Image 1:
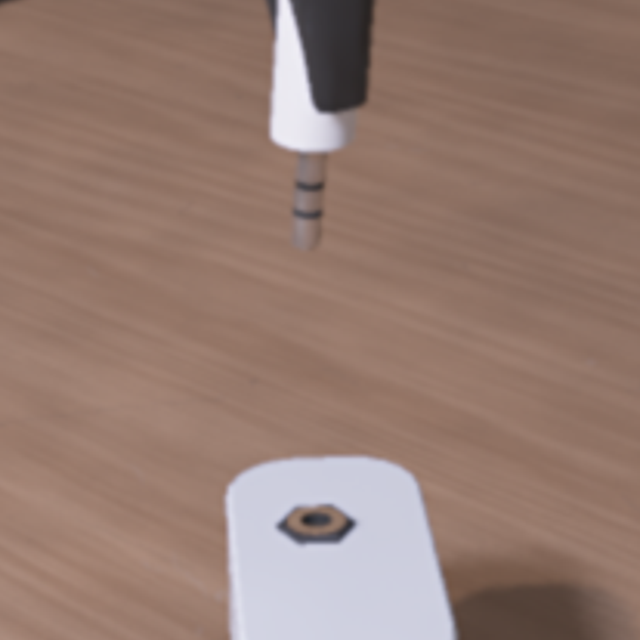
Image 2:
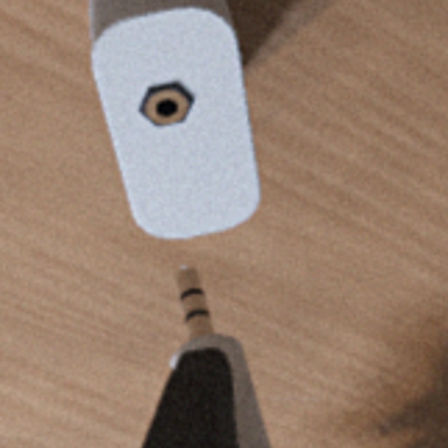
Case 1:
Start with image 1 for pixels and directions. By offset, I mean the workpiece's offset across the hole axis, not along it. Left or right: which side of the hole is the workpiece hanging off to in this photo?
left
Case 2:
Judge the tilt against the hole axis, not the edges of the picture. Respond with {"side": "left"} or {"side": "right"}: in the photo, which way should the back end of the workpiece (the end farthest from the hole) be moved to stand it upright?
{"side": "left"}
